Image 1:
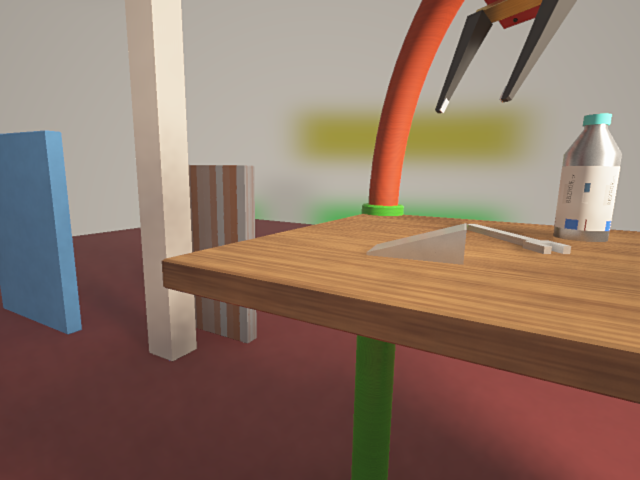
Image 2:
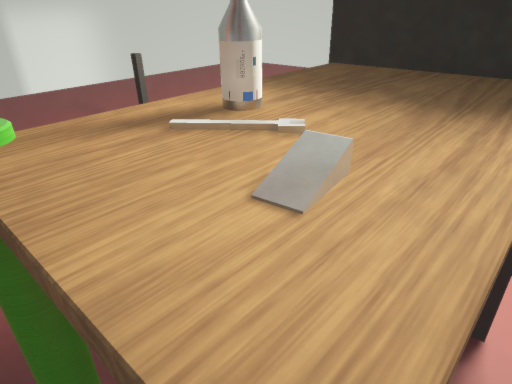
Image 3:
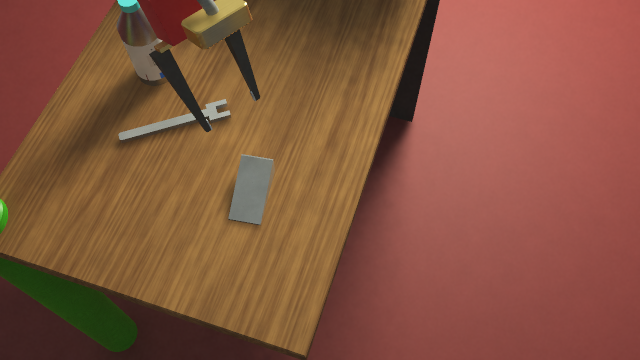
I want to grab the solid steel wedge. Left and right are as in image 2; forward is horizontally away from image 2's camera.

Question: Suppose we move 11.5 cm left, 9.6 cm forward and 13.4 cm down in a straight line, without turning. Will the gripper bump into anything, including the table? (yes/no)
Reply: no
